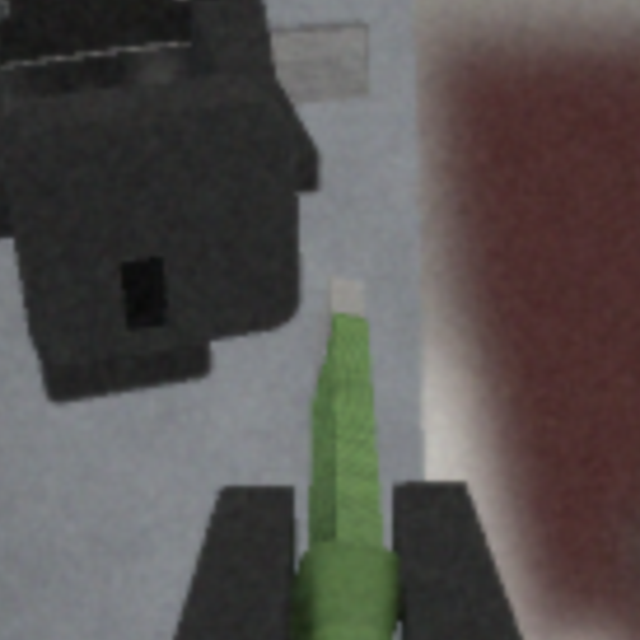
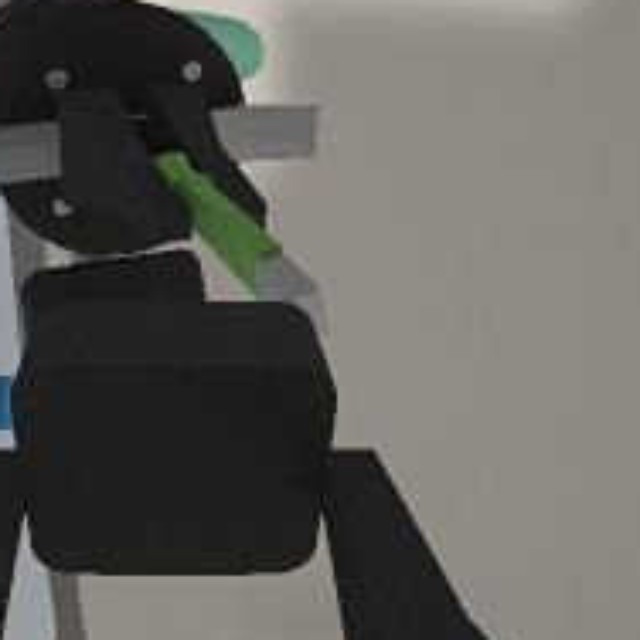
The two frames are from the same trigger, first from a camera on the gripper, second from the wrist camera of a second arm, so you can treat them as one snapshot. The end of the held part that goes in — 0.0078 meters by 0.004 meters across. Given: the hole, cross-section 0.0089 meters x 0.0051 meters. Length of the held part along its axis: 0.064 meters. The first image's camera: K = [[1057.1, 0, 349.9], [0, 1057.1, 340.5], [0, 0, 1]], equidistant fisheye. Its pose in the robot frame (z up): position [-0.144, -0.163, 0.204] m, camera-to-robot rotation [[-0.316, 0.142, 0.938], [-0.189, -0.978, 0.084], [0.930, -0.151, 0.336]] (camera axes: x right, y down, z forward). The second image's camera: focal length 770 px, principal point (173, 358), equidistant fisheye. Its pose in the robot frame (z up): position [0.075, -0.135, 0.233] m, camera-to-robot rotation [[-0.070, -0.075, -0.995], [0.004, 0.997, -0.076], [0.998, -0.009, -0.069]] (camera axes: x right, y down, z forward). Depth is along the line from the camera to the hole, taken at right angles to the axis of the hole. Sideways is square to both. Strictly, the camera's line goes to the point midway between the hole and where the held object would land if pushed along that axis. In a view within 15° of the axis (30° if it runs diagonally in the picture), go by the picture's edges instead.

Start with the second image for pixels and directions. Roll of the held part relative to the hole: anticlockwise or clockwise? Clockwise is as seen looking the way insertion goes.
Clockwise
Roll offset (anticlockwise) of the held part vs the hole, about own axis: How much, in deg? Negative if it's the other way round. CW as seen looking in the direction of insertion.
-15
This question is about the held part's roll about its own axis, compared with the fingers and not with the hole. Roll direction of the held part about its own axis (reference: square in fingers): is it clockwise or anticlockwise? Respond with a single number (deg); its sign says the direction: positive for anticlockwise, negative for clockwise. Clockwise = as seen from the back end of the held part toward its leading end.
-15
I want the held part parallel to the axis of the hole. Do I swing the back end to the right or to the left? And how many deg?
Right, 17°
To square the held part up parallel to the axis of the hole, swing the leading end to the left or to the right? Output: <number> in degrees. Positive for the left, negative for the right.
17
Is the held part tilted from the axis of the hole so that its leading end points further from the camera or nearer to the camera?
Further
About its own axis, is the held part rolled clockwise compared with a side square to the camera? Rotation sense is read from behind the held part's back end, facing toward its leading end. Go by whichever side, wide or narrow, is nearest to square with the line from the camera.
No
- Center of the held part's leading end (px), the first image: (337, 307)
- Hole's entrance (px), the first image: (144, 294)
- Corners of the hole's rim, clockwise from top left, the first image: (119, 263), (161, 257), (168, 324), (127, 331)
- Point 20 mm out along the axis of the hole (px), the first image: (172, 373)
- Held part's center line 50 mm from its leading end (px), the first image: (344, 607)
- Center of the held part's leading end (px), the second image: (311, 316)
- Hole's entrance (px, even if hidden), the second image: (152, 358)
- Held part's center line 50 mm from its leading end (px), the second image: (193, 199)
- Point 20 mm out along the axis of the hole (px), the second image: (155, 290)
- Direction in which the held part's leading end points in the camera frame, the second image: [0.30, 0.49, -0.82]
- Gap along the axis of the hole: 9.5 mm
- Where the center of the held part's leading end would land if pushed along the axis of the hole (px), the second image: (323, 350)
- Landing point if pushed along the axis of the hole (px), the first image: (314, 275)
